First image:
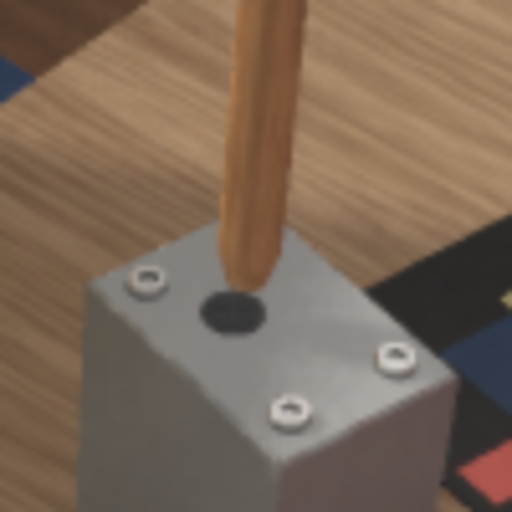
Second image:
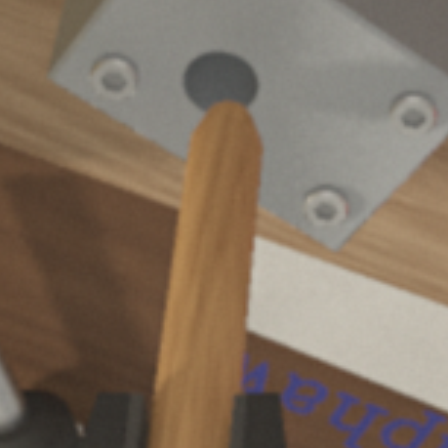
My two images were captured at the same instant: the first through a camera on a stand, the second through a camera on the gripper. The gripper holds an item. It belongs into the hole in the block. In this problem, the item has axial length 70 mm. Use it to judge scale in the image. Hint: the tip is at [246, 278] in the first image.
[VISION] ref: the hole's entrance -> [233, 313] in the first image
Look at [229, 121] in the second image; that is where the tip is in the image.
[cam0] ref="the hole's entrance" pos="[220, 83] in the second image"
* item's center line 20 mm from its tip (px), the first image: [259, 146]
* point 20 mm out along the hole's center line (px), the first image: [245, 184]
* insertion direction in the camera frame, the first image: [0.02, 0.61, 0.79]
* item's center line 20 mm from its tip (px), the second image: [215, 239]
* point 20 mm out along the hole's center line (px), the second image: [206, 196]
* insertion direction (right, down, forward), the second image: [0.00, -0.72, 0.69]
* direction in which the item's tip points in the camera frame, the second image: [0.00, -0.72, 0.69]
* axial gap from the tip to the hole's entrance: 6.3 mm
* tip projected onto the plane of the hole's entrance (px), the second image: [233, 87]
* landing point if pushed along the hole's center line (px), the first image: [242, 317]
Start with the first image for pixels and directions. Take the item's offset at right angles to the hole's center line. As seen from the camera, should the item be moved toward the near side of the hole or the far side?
far
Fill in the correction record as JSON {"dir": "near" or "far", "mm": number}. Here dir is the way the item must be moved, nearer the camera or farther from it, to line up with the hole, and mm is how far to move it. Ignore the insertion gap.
{"dir": "far", "mm": 0.7}
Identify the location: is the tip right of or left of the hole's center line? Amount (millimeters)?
1.2 mm right
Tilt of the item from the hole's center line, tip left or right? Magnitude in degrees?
0.0°
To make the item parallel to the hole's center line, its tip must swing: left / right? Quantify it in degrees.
0.0°
